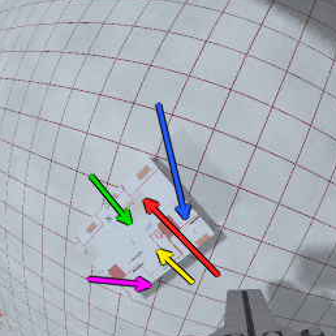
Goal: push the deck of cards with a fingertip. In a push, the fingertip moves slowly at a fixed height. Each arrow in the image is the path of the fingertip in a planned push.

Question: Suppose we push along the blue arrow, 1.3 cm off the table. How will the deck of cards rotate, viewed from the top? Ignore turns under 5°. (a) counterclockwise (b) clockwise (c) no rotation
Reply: b
